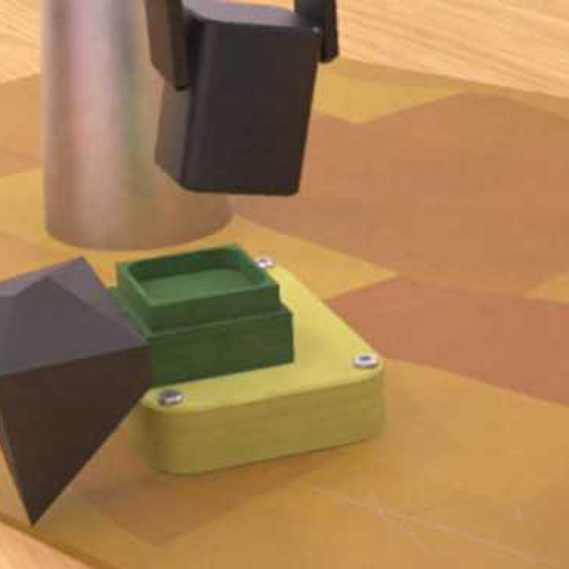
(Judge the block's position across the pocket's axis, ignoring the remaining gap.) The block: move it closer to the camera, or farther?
Farther

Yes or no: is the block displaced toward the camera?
Yes

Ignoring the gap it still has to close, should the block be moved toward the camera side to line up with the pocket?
No

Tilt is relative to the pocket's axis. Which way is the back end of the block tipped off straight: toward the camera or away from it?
The back end is tipped away from the camera.

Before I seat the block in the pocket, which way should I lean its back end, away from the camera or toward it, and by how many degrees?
Toward the camera, by 4 degrees.

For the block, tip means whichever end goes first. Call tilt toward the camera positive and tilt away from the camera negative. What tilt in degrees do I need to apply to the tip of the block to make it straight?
-4°

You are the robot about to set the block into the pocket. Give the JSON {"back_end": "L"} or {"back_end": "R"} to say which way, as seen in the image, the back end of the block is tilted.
{"back_end": "R"}

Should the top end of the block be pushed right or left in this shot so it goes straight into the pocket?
Left.

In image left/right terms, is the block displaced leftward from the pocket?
No

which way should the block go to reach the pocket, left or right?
left
